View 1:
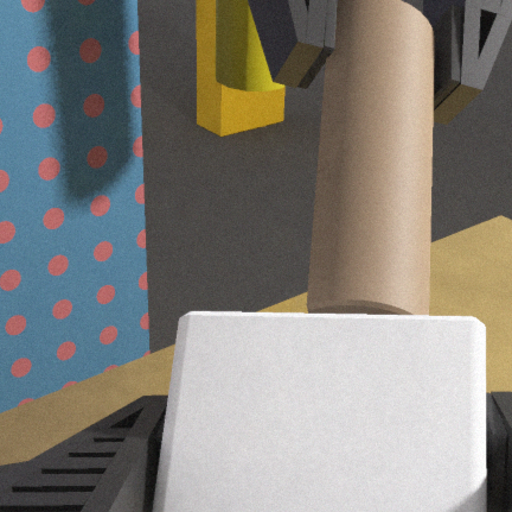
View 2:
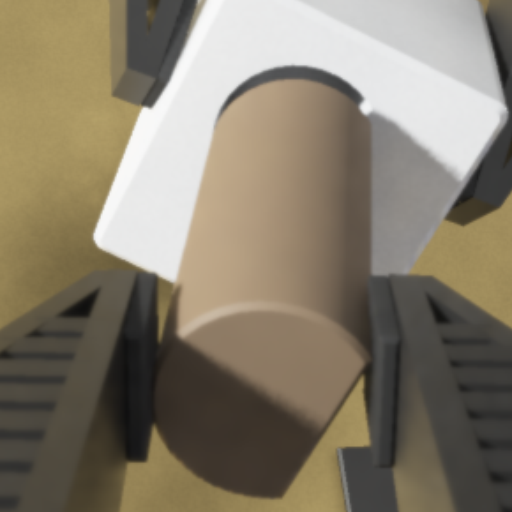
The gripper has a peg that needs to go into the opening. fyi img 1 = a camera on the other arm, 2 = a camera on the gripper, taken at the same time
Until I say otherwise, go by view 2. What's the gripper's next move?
It's lined up and straight, so push it straight in.

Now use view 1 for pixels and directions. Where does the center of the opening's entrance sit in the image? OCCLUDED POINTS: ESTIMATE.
(352, 362)

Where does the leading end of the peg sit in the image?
(354, 336)

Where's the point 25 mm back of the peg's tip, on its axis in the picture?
(361, 199)

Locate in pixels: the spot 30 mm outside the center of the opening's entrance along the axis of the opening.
(362, 196)

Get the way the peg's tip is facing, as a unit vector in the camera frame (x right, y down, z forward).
[-0.07, 0.91, -0.41]

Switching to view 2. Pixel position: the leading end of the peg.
(294, 157)

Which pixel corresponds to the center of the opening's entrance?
(296, 144)

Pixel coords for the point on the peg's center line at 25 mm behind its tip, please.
(284, 244)

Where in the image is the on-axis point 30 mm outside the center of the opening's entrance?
(284, 246)

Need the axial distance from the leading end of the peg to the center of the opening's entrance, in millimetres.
4.4

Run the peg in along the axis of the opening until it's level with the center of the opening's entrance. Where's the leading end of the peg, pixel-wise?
(296, 144)

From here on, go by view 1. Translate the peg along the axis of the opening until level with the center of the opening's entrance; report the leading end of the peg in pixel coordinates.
(352, 362)
